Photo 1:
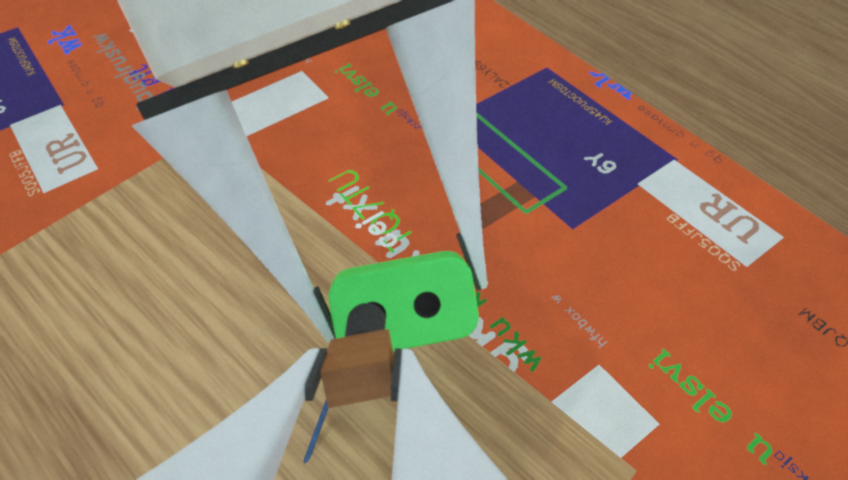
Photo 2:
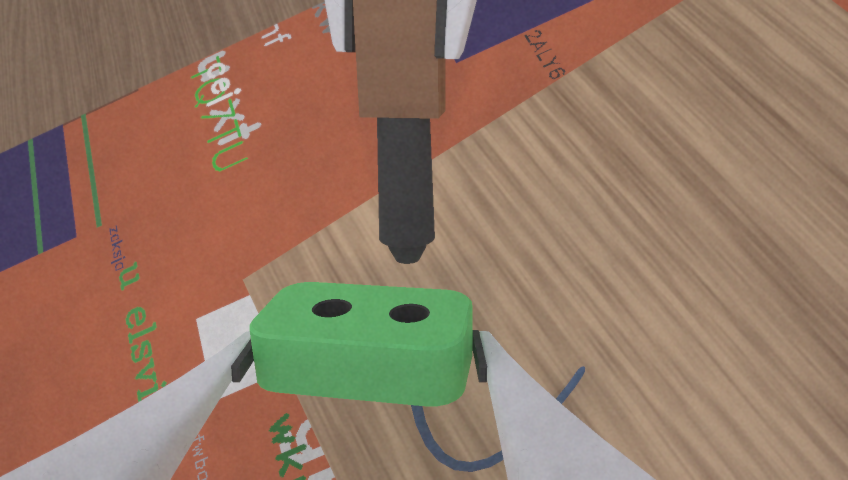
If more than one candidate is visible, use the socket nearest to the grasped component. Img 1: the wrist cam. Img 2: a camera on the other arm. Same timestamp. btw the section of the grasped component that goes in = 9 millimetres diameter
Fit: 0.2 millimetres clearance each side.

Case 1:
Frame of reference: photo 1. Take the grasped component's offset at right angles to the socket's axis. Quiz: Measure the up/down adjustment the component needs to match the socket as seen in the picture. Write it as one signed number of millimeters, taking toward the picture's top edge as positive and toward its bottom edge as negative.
-3.7 mm
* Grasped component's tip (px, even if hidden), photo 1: (366,317)
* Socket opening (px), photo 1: (372,315)
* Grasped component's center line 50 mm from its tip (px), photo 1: (360,368)
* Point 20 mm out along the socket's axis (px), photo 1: (371,330)
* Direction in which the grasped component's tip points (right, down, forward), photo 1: [-0.05, -0.15, 0.99]
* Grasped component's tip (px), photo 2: (407,259)
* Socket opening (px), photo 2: (409,312)
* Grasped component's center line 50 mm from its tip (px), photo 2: (401,39)
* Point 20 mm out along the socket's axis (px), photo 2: (406,239)
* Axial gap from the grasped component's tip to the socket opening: 16.5 mm
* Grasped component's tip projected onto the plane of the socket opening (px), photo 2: (410,320)
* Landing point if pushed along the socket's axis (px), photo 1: (368,305)
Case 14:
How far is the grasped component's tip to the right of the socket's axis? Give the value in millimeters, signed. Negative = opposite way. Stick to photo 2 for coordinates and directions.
0.1
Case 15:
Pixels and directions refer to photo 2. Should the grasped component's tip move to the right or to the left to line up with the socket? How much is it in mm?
Left, 0.1 mm
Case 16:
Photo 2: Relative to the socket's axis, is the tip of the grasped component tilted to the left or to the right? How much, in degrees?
Left, 1°
